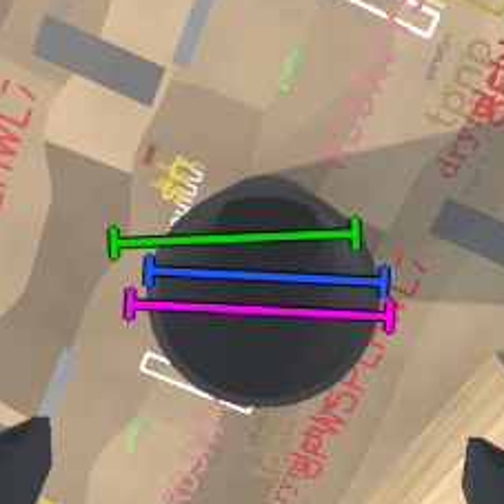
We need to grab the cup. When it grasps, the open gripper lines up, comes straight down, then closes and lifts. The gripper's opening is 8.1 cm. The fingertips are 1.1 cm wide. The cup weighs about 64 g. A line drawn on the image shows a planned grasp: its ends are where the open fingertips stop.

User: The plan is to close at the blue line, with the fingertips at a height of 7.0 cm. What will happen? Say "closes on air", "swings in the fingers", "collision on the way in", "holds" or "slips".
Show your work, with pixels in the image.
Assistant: Open fingertips: (149, 270) and (383, 282)
Way in: clear.
The fingers overlap it by 2.6 cm from their tips.
Width at the pads: 7.2 cm
Once gripped, the pads press on it head-on.
Weight: about 64 g
Center of mass: (265, 262), 0.4 cm horizontally from the middle of where it's gripped
The pads can hold that.
Answer: holds
